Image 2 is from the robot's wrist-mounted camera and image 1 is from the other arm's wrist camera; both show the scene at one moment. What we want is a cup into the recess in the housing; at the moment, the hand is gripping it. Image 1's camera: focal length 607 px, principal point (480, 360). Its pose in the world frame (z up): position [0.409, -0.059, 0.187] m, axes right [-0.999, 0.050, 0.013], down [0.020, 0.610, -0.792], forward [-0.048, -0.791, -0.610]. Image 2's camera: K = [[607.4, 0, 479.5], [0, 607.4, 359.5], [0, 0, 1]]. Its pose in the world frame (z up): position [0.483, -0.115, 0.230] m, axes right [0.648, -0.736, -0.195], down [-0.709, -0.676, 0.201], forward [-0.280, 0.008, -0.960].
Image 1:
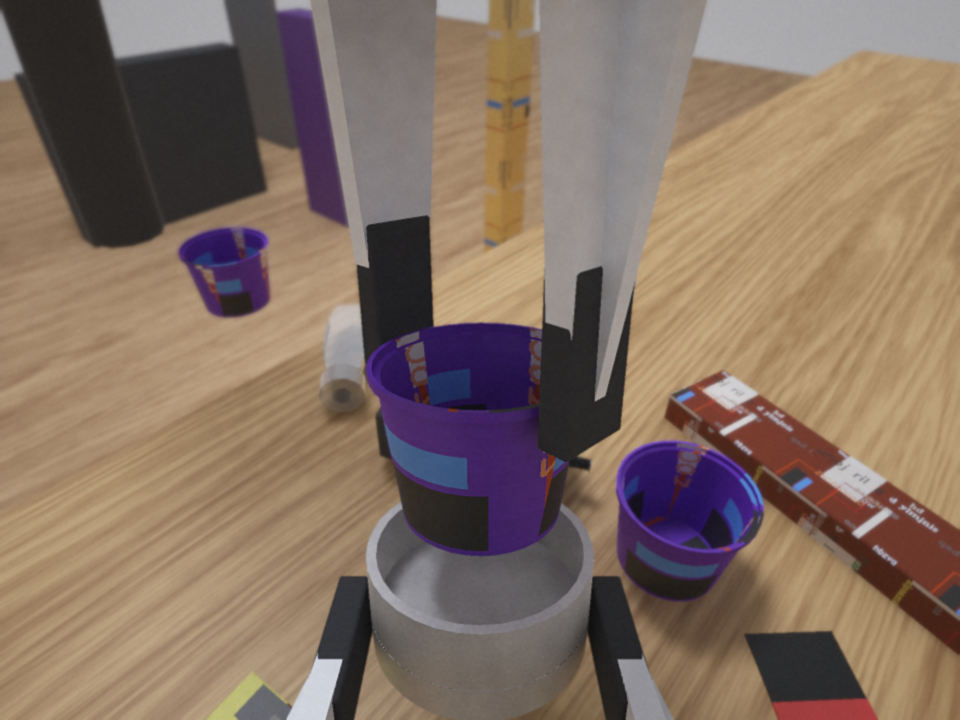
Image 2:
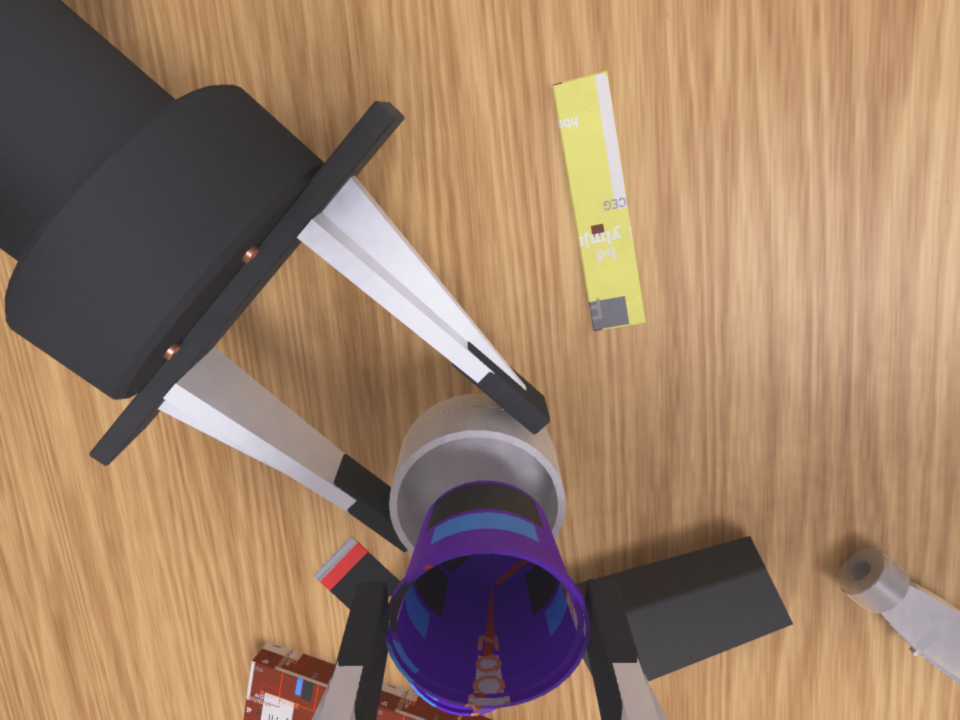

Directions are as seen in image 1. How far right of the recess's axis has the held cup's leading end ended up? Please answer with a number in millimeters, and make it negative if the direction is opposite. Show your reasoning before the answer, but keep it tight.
Leading end at (481, 502), recess at (480, 544)
Gap along the axis ≈ 8.8 mm
Pushed straight in, it lands at (481, 534)
Its miss has a component of 1.3 px right
Scale that way ≈ 4.36 px/mm
Offset = 1.3 / 4.36 = 0.3 mm
=> 0.3
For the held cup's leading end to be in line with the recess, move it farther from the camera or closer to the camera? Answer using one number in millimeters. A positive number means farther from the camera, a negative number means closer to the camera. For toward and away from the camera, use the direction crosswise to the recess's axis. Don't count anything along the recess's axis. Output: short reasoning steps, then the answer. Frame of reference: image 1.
Image 1: leading end at (481, 502), recess at (480, 544)
Image 2: leading end at (485, 535), recess at (477, 508)
Let g be the gap along the axis, d the offset away from image 1's camera, and s the offset to the right in image 1
s ≈ 0.3 mm
In image 1 it looks 9.0 mm out along the axis: 0.77 g + 0.64 d = 9.0
In image 2 it looks 2.3 mm across the axis (right is positive): 0.73 d - 0.68 s = 2.3
Solving: g = 8.8 mm, d = 3.4 mm
=> -3.4
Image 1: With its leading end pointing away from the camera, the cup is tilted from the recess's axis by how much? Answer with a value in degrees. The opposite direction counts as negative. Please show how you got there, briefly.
If it were straight, the cup would be seen about 54° from end-on
It's seen about 54° from end-on
Its rear end leans 54 - 54 = 0°
=> 0
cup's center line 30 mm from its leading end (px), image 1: (480, 382)
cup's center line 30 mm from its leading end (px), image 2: (486, 616)
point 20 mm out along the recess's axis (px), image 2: (477, 554)
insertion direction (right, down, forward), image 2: [0.00, -0.37, 0.93]
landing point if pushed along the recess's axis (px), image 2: (485, 515)
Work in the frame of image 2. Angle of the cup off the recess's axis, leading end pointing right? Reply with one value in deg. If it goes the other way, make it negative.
0
